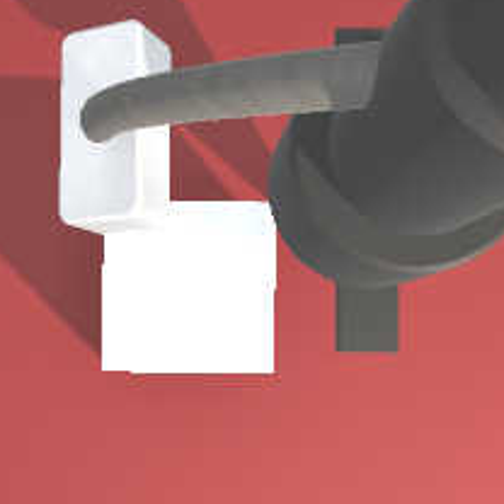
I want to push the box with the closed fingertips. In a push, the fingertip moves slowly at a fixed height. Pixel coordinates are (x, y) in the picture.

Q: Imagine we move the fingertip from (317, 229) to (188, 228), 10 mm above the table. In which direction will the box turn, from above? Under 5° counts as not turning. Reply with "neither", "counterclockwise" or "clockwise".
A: counterclockwise
